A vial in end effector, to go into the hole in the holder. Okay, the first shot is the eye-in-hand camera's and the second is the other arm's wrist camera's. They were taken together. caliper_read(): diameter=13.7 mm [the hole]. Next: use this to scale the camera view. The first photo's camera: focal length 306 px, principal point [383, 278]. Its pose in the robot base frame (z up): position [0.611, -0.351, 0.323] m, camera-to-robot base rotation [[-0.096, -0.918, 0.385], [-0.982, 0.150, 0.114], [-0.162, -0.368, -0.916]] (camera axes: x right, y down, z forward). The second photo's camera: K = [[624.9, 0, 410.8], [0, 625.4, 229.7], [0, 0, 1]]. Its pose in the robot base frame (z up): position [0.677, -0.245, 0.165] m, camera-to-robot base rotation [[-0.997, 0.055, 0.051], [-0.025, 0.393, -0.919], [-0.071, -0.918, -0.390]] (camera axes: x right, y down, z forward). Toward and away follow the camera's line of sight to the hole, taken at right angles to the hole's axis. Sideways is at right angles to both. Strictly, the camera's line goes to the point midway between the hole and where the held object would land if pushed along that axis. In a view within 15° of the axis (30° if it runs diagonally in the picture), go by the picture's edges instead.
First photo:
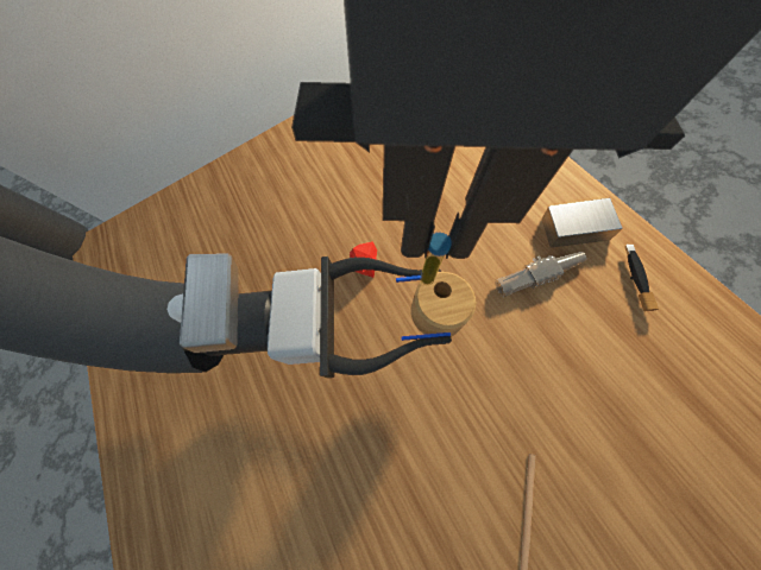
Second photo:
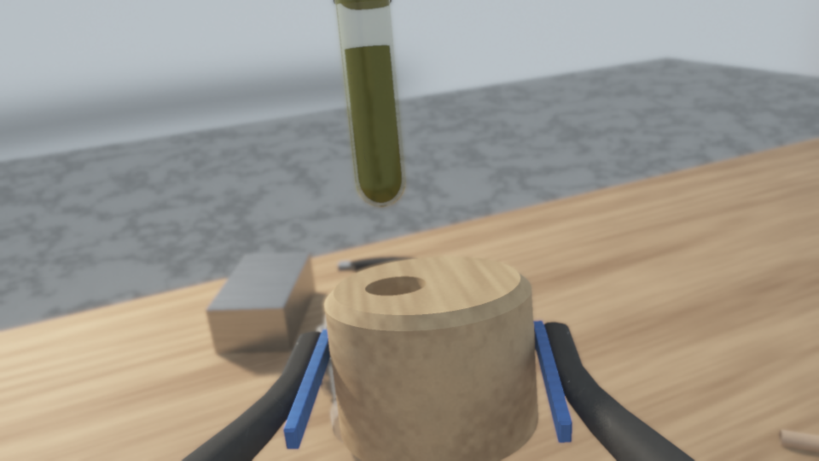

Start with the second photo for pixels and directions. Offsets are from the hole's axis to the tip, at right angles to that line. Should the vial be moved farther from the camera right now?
Yes
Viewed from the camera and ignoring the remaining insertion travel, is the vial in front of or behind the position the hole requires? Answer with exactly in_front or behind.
in_front
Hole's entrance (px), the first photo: [442, 289]
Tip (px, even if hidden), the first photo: [426, 281]
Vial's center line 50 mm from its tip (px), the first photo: [439, 244]
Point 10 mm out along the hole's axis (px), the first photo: [445, 284]
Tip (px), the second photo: [383, 206]
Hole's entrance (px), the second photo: [395, 285]
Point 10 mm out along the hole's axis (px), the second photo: [391, 242]
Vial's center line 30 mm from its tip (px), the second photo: [366, 43]
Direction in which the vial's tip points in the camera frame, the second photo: [0.09, 0.97, 0.22]
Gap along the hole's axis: 20.8 mm
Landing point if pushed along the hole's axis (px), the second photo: [393, 309]
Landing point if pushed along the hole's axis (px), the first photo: [422, 292]
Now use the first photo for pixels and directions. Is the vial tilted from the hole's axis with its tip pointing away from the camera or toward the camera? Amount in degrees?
0°
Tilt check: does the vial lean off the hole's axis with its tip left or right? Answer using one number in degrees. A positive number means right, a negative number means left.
0
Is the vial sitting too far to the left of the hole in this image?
Yes
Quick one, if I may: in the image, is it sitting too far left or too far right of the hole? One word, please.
left
